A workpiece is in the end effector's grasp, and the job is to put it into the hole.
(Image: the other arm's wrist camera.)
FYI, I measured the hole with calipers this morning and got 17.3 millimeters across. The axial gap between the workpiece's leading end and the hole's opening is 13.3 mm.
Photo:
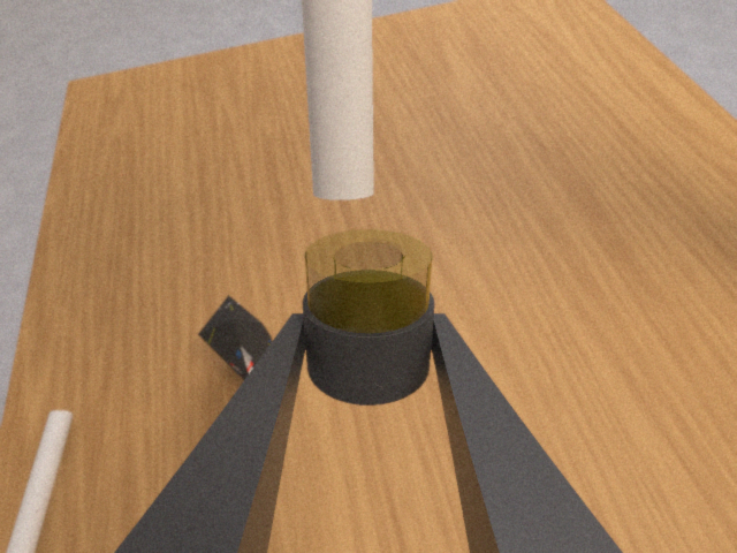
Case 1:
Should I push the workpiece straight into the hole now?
Not yet. Swing the workpiece's rear end 5.7° towards the camera, pivoting on its leading end. Shift the workpiece 6 mm right and 6 mm towards the camera. Then slide it straight in.

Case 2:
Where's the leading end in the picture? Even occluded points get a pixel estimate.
[343, 193]

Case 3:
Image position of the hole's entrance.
[368, 252]

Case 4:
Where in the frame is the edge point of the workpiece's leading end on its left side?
[313, 194]

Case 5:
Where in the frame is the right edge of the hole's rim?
[402, 252]

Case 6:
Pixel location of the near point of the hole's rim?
[369, 268]

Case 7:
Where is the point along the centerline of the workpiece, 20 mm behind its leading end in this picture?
[340, 107]

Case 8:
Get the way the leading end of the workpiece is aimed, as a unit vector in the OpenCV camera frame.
[0.01, 0.93, 0.37]

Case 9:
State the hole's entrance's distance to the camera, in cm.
11.4 cm

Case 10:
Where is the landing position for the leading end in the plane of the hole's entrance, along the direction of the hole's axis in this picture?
[344, 242]

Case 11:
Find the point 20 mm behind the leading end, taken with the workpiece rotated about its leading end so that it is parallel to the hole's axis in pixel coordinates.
[341, 108]
